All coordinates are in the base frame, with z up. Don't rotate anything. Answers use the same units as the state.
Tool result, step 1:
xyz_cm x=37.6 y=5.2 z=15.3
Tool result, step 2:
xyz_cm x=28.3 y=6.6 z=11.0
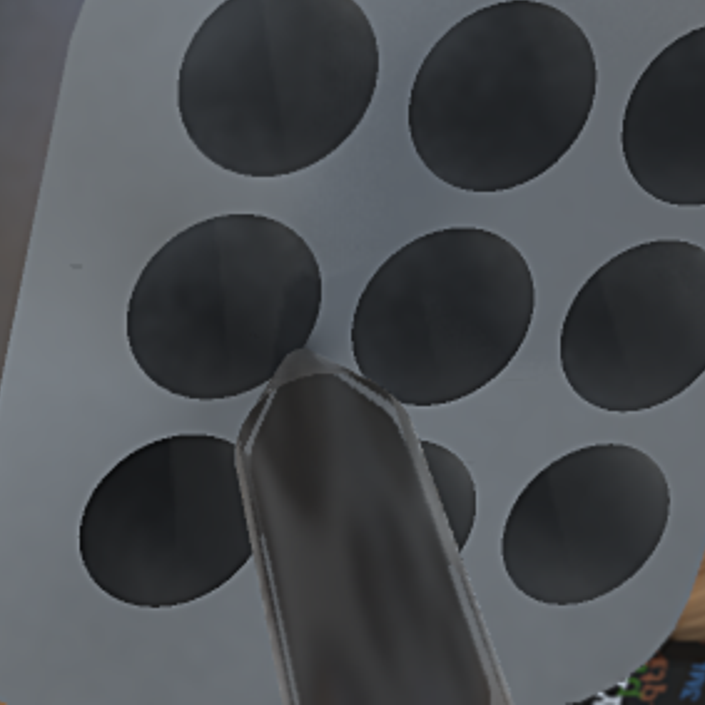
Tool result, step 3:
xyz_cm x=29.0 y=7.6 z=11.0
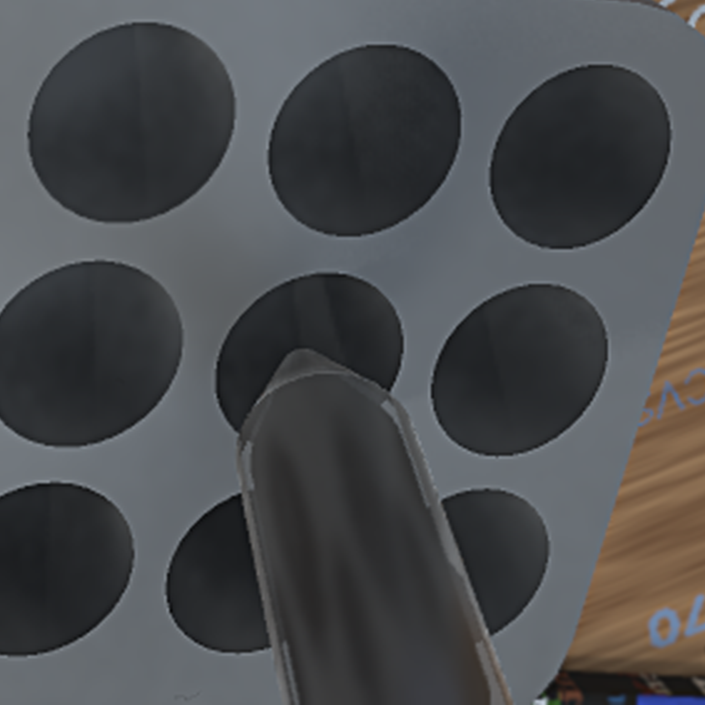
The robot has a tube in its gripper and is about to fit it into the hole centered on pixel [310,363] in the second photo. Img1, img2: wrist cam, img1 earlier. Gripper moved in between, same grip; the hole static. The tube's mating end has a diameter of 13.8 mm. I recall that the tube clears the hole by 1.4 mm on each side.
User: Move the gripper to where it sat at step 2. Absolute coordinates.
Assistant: x=28.3 y=6.6 z=11.0
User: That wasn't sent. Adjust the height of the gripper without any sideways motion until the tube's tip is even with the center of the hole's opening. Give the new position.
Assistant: x=29.0 y=7.6 z=10.9
